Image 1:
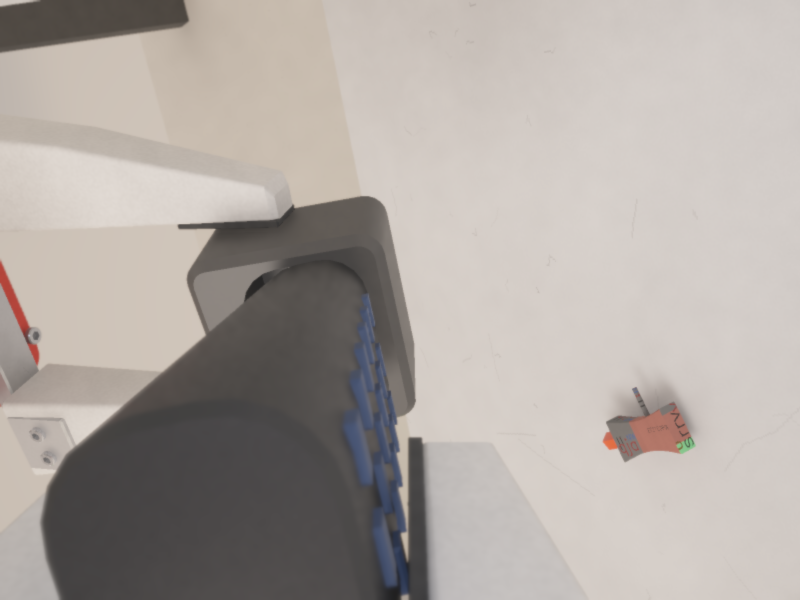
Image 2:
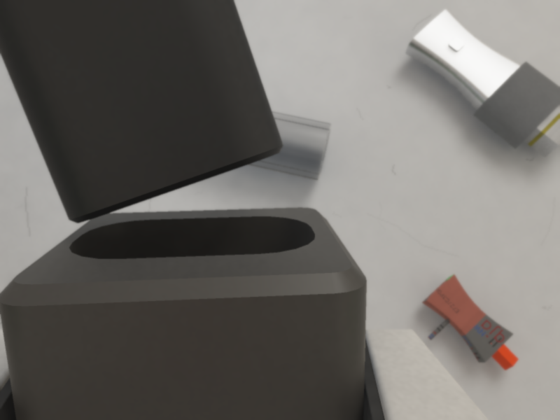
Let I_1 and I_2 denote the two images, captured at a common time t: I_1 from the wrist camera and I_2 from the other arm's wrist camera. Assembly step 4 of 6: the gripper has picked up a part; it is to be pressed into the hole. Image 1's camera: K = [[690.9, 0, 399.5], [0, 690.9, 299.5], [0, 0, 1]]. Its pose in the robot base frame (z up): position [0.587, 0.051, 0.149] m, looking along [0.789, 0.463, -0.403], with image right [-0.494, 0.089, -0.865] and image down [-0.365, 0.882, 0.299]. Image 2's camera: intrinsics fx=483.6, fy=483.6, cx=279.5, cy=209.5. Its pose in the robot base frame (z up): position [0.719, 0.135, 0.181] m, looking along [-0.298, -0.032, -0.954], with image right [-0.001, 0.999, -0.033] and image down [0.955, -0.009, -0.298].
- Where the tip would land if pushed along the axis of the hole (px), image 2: [184, 226]

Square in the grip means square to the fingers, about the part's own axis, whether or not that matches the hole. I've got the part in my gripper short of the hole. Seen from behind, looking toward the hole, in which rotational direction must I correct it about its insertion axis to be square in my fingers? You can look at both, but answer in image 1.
Clockwise

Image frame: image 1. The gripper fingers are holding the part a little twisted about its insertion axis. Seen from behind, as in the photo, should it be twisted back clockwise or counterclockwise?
Clockwise

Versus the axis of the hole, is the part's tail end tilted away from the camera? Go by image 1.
No
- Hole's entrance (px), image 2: [197, 234]
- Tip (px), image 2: [182, 186]
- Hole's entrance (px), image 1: [309, 345]
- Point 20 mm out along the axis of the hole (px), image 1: [295, 406]
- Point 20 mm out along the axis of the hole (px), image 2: [189, 97]
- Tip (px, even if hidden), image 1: [326, 349]
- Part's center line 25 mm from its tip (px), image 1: [314, 387]
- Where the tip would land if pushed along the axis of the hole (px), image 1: [330, 331]
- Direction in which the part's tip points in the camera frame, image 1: [-0.03, -0.16, 0.99]
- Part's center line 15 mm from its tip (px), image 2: [147, 93]

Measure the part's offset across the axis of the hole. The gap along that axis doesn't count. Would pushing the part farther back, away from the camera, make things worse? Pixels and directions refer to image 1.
No

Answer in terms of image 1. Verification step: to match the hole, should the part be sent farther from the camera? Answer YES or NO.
YES
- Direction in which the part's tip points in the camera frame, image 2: [0.33, 0.94, 0.13]

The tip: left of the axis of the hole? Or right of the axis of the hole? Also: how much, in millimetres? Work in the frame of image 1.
Right, 3.4 mm

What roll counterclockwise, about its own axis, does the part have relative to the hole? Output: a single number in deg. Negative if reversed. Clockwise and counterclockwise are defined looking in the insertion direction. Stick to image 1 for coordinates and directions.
1.6

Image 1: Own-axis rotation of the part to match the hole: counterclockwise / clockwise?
Clockwise
